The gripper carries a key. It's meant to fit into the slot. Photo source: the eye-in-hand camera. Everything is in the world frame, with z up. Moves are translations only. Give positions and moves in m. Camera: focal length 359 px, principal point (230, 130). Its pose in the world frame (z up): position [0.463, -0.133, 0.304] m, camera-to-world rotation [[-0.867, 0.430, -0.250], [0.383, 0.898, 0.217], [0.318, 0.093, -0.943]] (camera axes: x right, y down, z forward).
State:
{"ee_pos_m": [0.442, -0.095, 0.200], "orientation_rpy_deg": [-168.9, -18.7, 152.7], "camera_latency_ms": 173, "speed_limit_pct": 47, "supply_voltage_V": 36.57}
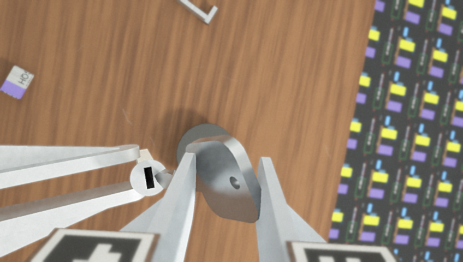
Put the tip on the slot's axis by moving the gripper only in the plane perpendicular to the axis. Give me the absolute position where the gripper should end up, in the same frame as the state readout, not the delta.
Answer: [0.445, -0.096, 0.200]
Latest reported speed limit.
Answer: 47%
